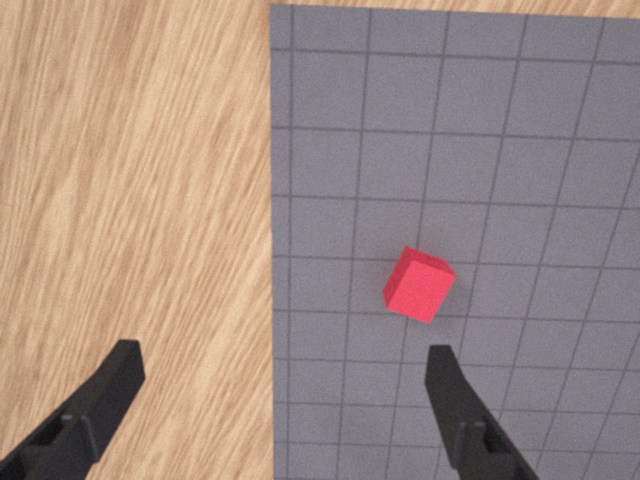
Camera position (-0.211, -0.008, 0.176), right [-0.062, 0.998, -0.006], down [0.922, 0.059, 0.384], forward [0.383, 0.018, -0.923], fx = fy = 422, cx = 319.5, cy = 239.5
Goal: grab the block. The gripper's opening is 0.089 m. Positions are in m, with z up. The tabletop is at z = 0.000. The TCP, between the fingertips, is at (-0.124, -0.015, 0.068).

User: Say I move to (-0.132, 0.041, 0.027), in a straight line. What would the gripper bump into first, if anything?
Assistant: Nothing

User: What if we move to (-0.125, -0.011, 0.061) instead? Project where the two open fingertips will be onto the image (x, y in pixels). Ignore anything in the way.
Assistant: (162, 342) and (432, 347)
